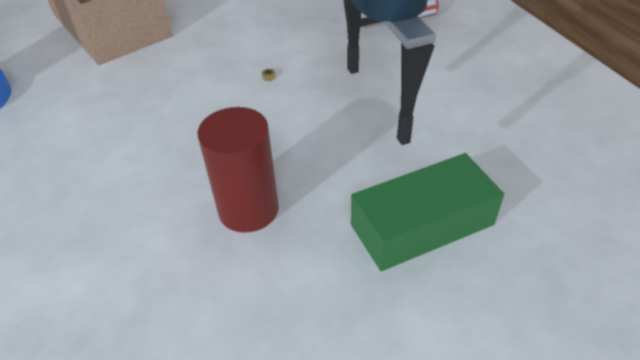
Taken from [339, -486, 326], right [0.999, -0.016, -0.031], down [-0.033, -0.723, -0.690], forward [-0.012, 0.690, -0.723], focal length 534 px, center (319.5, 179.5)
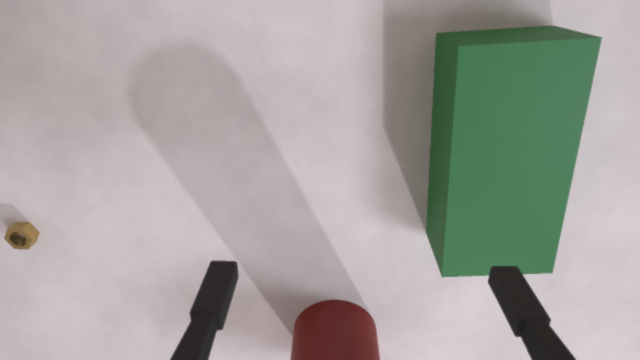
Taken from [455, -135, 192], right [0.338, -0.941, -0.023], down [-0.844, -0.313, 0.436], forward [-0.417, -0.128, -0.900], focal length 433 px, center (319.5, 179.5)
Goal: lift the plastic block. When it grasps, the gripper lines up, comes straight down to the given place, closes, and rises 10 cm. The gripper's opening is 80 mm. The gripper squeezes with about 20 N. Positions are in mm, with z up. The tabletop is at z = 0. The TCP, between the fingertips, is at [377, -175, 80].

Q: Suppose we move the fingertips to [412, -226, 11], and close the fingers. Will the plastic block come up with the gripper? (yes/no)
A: yes

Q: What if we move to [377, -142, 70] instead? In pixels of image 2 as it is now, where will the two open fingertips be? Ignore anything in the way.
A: [149, 223] and [390, 227]

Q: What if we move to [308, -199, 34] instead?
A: [267, 333] and [431, 337]

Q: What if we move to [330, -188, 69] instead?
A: [245, 353] and [450, 357]
